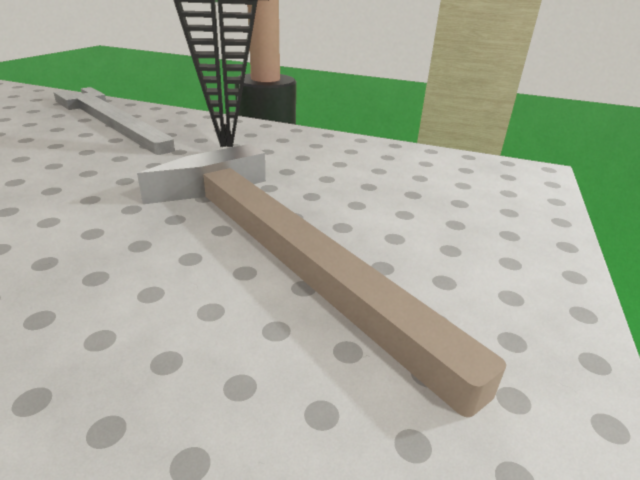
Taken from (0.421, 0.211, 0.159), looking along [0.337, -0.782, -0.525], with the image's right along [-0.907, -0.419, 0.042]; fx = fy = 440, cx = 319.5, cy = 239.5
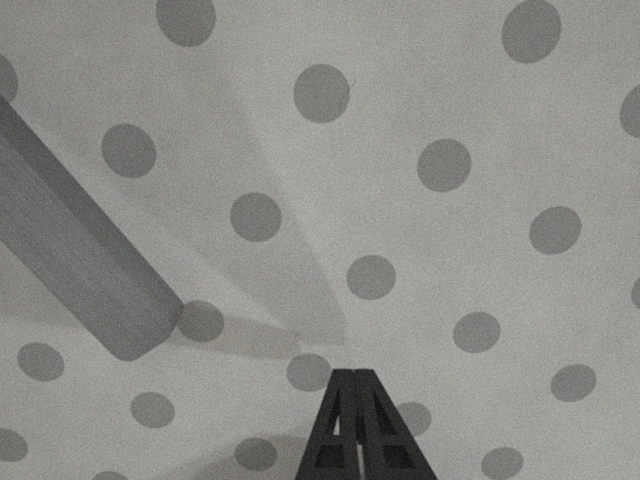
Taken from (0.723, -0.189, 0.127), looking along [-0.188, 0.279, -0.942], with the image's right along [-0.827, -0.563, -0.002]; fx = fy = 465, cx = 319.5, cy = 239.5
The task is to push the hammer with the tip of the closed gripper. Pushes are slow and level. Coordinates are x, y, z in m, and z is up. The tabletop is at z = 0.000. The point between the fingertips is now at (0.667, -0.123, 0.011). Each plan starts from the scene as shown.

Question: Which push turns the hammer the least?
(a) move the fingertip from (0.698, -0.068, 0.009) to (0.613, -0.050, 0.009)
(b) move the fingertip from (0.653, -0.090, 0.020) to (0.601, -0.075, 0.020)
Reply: (a)
